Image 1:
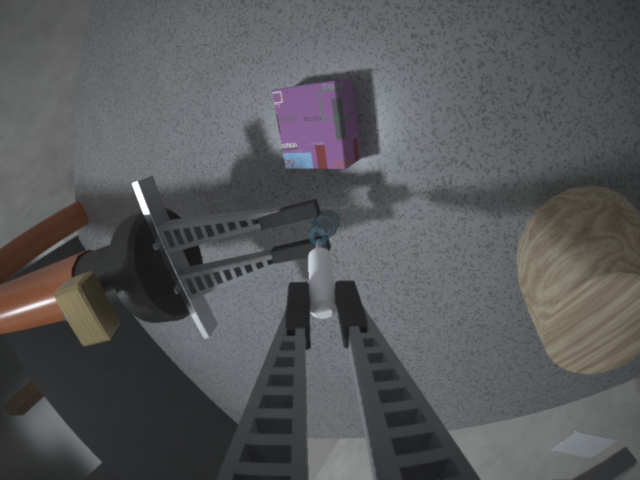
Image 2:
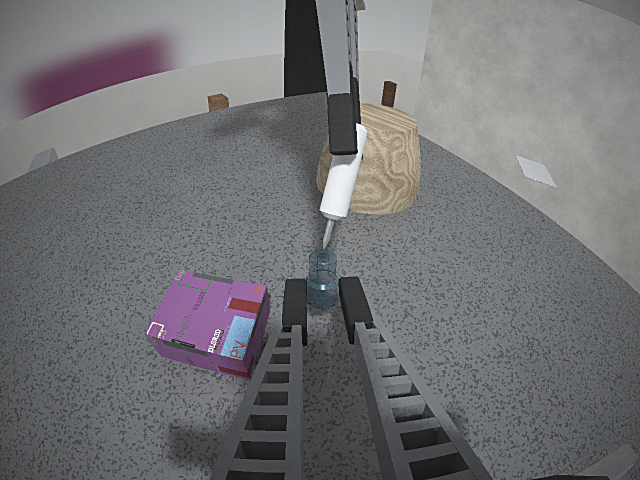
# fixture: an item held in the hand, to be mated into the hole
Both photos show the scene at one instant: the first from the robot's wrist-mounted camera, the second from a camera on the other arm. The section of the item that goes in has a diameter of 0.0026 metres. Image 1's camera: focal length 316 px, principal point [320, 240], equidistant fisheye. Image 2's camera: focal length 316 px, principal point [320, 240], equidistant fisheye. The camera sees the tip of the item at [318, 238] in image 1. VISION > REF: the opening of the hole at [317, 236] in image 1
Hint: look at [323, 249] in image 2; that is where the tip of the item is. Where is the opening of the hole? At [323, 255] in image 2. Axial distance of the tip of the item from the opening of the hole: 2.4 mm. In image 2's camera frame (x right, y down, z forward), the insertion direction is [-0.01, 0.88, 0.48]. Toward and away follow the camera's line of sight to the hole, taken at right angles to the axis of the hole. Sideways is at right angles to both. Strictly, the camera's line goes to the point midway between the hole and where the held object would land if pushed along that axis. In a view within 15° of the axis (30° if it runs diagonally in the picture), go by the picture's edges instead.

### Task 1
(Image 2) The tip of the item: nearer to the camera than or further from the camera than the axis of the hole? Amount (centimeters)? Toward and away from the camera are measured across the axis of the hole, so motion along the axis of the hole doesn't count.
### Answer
further, 0.12 cm
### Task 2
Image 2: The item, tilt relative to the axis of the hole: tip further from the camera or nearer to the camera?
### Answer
nearer
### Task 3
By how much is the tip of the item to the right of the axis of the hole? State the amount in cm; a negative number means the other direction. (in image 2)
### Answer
0.02
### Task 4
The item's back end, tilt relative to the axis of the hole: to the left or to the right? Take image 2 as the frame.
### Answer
right
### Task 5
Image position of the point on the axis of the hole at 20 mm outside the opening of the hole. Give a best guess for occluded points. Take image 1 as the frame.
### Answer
[305, 253]
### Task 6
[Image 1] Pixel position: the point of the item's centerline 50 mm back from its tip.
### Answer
[323, 309]
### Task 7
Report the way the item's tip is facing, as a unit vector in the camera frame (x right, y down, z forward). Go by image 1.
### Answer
[-0.04, -0.58, 0.81]
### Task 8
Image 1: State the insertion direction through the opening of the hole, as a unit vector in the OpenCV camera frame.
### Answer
[0.28, -0.43, 0.86]
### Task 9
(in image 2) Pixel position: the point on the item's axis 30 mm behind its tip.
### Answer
[341, 178]
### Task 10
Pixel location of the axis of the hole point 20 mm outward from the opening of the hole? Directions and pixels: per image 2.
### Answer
[324, 211]
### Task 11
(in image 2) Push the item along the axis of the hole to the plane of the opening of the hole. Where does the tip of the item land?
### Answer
[323, 254]
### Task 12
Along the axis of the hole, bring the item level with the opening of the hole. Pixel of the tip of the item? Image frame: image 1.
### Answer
[319, 236]
